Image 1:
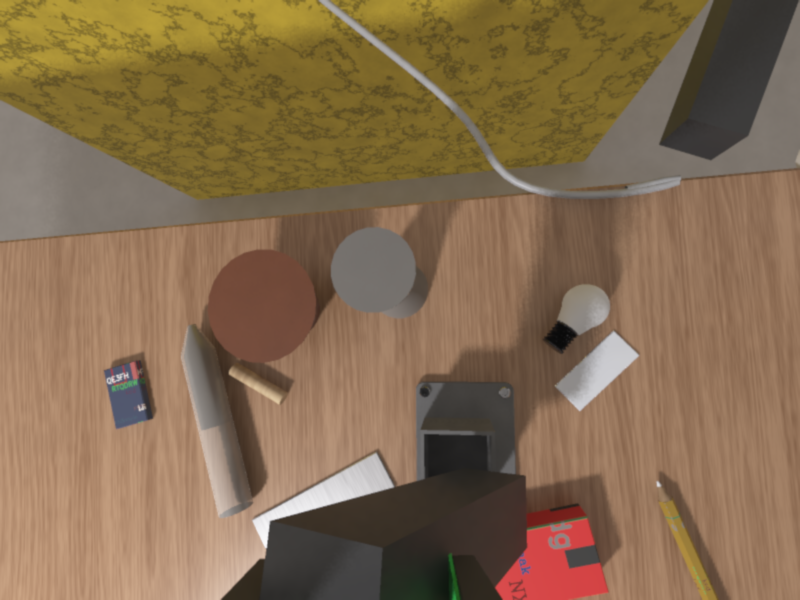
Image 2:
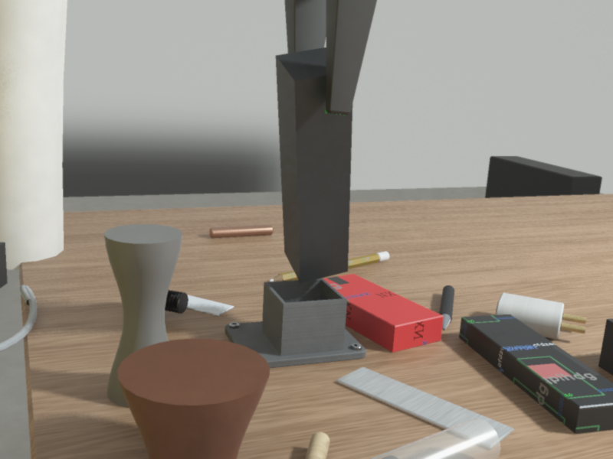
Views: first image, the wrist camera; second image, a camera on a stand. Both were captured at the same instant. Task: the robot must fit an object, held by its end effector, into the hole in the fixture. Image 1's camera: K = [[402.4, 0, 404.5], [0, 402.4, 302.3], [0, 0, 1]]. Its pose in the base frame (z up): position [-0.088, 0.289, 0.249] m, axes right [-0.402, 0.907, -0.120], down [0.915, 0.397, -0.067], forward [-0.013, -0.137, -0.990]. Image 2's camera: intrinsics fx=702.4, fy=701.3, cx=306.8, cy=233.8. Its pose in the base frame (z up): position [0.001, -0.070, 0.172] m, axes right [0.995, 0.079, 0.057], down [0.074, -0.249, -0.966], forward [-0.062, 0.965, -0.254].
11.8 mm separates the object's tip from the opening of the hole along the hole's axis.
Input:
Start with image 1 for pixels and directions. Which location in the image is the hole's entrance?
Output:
(457, 468)

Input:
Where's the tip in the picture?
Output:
(494, 505)

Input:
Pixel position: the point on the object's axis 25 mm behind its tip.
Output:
(477, 515)

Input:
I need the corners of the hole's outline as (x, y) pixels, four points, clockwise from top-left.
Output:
(423, 433), (491, 435), (492, 505), (424, 502)

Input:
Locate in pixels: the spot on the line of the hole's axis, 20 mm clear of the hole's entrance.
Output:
(458, 483)

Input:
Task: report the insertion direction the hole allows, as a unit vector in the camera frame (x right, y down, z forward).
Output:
[0.12, 0.07, 0.99]

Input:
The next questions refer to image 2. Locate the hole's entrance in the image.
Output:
(304, 290)

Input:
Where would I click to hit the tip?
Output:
(315, 261)

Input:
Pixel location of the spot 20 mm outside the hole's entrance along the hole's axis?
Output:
(306, 257)

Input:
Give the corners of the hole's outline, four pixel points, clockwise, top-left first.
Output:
(267, 282), (321, 279), (342, 298), (285, 302)

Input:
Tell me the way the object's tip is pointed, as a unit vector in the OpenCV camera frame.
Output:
[0.01, 0.78, 0.62]

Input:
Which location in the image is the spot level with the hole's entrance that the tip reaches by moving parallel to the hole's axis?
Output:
(314, 280)

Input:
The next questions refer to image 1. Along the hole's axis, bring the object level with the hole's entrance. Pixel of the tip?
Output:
(491, 495)

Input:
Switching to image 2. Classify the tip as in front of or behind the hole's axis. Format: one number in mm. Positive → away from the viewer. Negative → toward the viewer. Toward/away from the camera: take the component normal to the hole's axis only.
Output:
20.2

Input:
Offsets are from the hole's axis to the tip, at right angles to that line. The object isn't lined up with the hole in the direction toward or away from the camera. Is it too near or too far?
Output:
Too far

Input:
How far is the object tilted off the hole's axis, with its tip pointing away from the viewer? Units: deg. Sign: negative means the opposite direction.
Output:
24

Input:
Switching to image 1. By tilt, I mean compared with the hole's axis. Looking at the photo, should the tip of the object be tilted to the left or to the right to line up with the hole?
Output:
To the left.

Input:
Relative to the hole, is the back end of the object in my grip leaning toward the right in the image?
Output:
No

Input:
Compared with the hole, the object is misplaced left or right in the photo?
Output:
Right

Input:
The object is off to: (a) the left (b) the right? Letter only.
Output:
b
